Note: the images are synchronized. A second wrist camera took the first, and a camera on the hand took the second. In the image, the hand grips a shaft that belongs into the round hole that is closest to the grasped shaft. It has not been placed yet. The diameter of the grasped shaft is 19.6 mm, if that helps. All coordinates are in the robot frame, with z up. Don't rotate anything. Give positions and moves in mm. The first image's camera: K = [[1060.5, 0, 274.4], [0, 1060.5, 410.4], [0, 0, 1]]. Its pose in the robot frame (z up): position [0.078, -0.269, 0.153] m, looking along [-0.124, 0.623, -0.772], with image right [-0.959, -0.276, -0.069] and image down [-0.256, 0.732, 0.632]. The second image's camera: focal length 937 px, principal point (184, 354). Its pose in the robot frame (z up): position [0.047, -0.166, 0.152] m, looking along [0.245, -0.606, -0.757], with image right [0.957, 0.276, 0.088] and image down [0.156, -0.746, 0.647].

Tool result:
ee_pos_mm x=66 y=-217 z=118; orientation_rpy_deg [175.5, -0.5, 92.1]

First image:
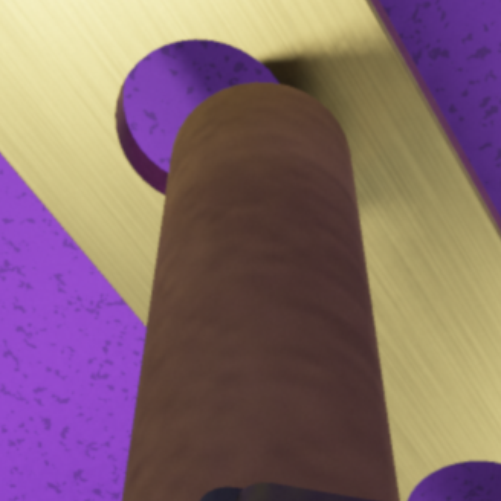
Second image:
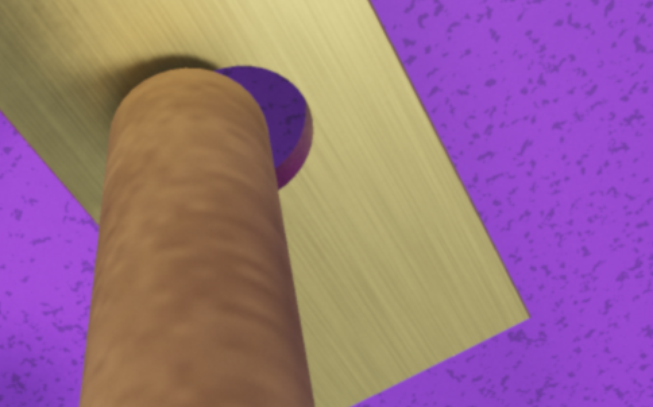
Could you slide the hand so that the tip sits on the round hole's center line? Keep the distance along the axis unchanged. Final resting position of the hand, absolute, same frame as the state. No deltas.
x=73 y=-217 z=118
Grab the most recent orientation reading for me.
[175.5, -0.5, 92.1]
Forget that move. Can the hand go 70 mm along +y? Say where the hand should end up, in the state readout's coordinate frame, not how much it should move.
x=66 y=-147 z=118
